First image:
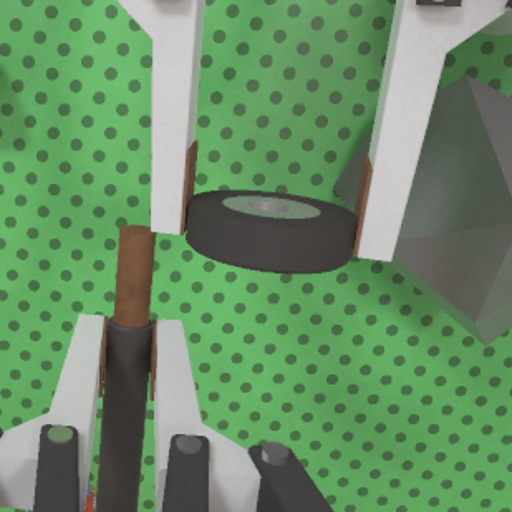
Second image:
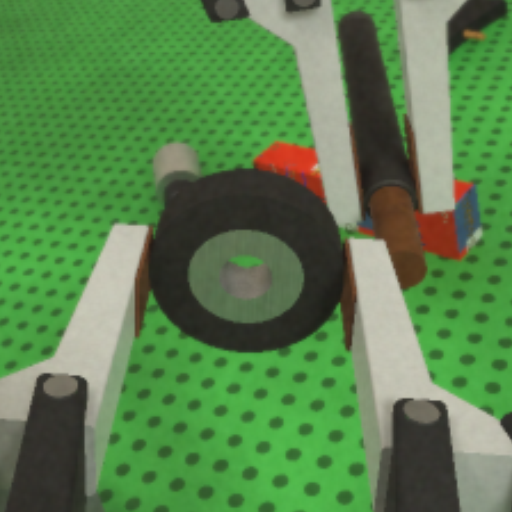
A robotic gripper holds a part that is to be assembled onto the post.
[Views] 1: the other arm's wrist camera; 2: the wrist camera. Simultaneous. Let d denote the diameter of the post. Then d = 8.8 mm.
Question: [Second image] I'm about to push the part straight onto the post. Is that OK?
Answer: Not yet. Shift the part 28.6 mm right and 7.3 mm away from the camera. Then guide it straight on.
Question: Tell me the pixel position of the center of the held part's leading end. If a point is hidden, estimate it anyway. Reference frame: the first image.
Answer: [265, 249]
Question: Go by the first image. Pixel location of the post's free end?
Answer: [138, 229]
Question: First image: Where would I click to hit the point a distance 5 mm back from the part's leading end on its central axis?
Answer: [267, 227]
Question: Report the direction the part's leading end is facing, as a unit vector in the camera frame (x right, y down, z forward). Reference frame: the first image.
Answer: [-0.05, 0.96, 0.27]
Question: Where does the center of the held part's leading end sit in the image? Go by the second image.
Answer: [247, 246]
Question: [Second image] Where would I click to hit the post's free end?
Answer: [403, 270]
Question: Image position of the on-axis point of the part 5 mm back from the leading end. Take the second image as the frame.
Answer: [246, 262]
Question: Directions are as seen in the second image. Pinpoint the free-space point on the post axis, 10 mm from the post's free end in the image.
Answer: [409, 303]
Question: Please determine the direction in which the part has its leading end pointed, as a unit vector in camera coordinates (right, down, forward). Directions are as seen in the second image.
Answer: [0.08, -0.46, 0.89]
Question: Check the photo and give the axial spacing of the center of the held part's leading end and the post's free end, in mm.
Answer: 0.2 mm
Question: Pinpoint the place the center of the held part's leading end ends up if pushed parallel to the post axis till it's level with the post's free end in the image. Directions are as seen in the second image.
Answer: [247, 246]
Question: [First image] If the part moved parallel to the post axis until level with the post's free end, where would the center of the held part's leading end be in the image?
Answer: [264, 249]
